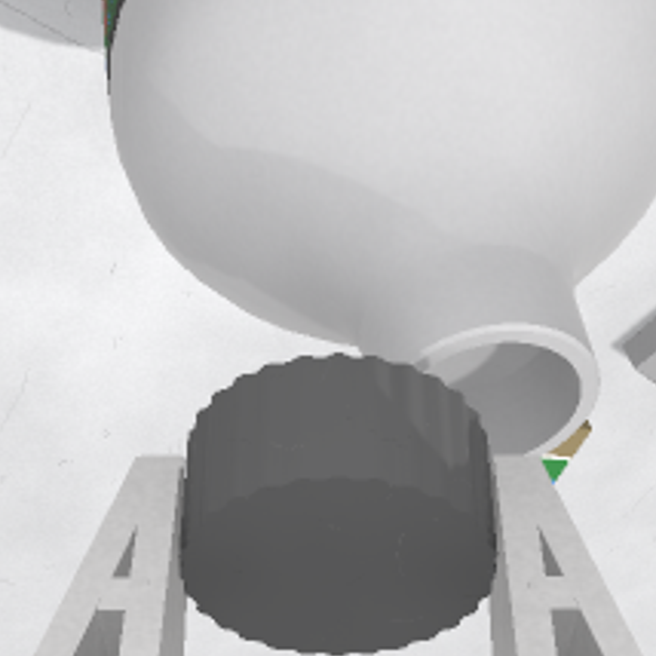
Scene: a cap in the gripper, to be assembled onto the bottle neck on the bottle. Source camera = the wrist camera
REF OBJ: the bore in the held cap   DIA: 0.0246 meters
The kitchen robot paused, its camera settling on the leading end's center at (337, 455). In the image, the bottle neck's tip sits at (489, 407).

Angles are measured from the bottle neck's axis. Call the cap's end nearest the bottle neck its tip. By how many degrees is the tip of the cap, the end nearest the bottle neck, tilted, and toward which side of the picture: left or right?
7.7° to the right
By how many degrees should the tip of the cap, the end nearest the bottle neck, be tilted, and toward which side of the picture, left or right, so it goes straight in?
7.7° to the left
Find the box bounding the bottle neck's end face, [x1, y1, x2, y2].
[381, 330, 596, 475]
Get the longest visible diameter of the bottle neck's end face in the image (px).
220 px
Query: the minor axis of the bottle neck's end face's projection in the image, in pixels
137 px
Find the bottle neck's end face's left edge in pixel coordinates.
(382, 431)
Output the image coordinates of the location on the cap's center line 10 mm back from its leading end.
(338, 539)
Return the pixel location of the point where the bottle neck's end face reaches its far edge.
(498, 471)
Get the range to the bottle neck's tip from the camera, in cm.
14.3 cm
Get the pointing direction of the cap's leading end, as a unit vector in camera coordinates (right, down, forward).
[-0.01, -0.79, 0.62]
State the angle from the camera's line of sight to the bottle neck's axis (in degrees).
51.3°
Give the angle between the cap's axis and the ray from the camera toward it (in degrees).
51.4°
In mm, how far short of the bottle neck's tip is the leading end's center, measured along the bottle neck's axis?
3 mm
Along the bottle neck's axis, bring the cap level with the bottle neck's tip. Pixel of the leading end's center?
(333, 429)
